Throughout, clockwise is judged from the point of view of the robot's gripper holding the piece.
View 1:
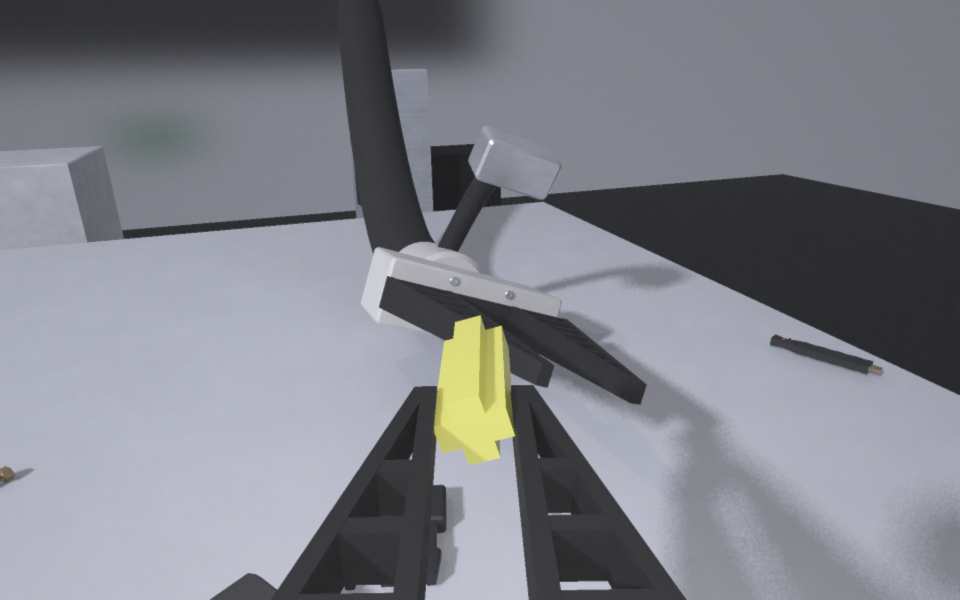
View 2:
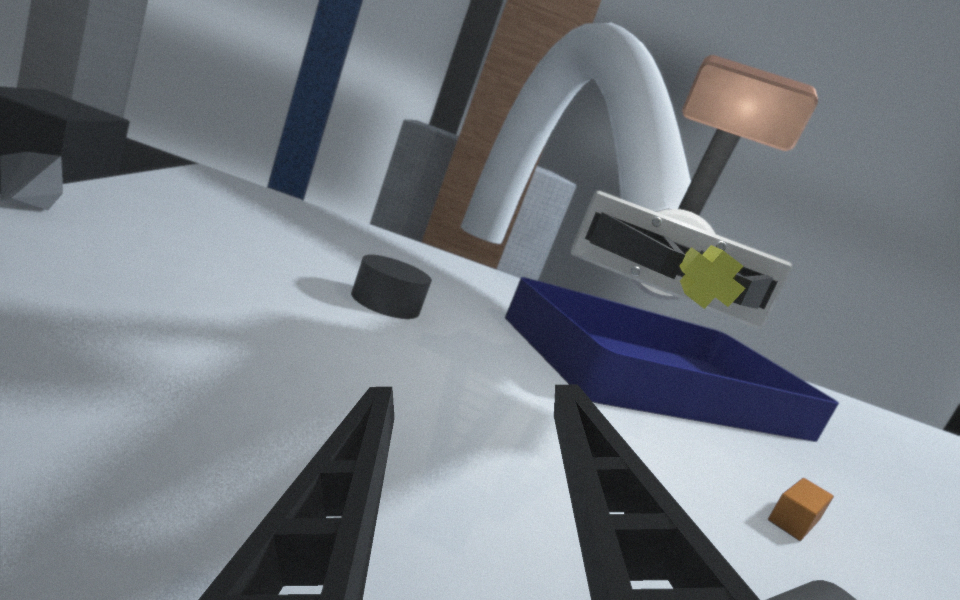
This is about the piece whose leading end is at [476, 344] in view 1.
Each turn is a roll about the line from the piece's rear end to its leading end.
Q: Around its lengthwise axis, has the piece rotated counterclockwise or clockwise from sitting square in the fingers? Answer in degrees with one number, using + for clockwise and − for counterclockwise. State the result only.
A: -17
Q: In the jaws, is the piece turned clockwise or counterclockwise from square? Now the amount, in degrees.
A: Counterclockwise, 17 deg
